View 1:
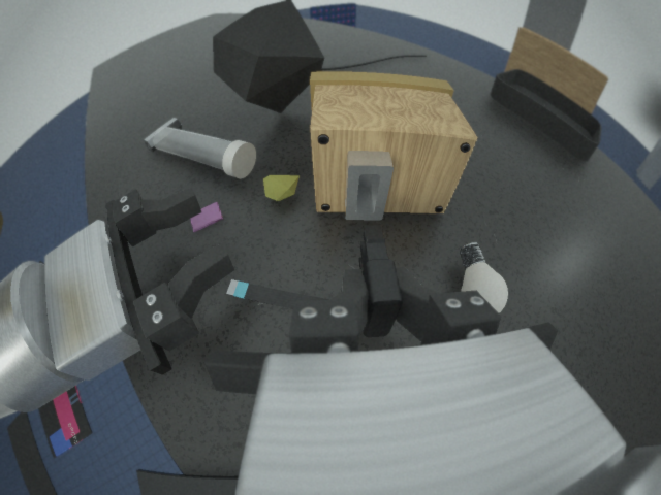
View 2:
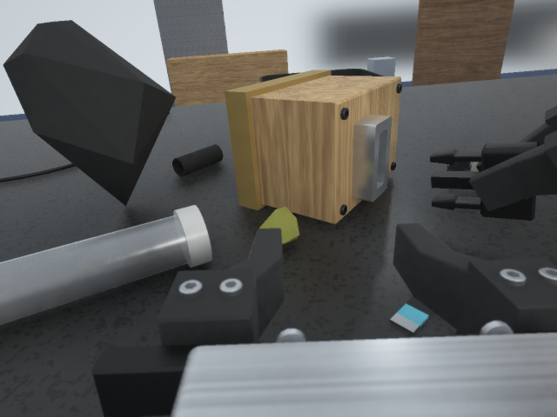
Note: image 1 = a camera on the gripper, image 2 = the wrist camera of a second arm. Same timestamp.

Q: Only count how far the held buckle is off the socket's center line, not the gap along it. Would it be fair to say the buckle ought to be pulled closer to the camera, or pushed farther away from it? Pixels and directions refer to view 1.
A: pulled
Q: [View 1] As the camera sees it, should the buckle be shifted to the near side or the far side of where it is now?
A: the near side
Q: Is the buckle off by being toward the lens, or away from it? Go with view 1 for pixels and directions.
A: Away from the lens, 5.4 mm.
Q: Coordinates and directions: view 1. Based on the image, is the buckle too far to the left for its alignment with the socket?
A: Yes
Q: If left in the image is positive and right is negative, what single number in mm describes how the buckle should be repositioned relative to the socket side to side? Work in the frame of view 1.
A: -1.2 mm
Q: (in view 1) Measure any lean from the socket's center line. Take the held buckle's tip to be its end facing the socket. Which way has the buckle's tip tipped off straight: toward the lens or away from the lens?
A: Away from the lens, by 8°.
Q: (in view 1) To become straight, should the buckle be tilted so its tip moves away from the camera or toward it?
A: It should be tilted so its tip moves toward the camera.
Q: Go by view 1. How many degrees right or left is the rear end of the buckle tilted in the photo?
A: 4° right.
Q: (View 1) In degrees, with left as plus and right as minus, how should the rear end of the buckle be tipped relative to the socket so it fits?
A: +4°
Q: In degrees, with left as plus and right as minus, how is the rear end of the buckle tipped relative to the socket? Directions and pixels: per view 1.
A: -4°
